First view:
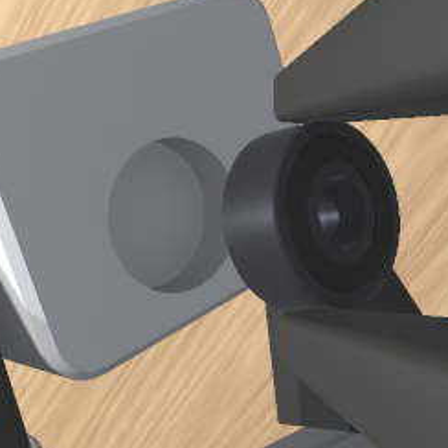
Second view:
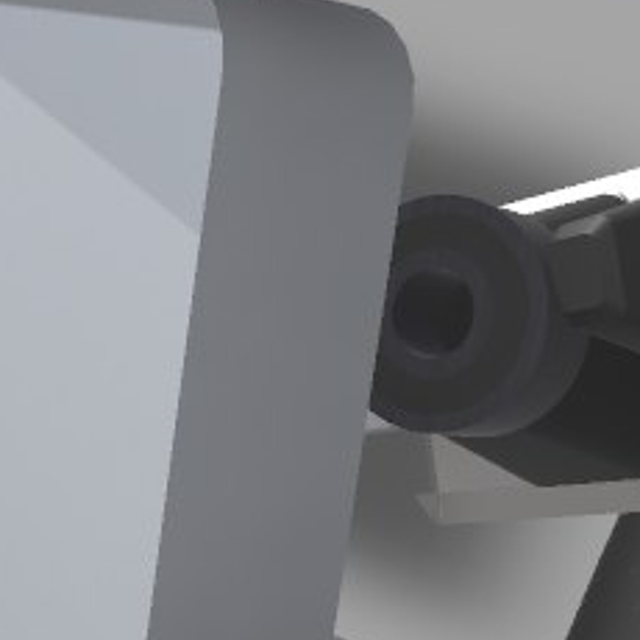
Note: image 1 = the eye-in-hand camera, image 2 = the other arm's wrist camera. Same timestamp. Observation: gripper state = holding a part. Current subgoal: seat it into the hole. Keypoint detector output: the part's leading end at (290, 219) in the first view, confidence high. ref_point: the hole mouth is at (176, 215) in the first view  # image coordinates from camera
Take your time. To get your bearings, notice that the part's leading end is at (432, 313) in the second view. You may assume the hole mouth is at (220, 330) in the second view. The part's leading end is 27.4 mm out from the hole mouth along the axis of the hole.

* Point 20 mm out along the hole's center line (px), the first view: (263, 216)
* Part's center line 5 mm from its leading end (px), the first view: (319, 215)
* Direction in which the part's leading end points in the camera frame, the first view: [-0.72, 0.14, 0.68]
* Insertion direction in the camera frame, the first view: [-0.68, 0.02, 0.73]
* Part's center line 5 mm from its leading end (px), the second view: (459, 318)
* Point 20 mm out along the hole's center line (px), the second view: (380, 332)
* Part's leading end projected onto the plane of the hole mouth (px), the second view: (220, 306)
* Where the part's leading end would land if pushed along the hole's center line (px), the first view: (166, 217)

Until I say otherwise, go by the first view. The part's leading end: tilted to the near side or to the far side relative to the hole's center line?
Near side

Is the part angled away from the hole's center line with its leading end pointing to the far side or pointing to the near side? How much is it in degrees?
3 deg to the near side

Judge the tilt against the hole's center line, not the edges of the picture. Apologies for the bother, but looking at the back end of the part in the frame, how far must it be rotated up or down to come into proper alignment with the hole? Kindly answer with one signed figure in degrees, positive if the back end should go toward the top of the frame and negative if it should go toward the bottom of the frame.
-7°

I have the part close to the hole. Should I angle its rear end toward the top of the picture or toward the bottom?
Bottom

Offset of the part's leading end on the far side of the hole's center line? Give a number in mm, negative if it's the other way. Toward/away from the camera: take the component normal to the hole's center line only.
-1.8

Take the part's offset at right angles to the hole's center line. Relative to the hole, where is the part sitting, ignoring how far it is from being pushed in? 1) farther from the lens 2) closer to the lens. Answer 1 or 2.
2

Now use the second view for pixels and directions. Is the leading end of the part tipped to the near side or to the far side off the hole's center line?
Near side

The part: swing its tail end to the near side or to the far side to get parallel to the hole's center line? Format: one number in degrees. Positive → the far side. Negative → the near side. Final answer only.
-6
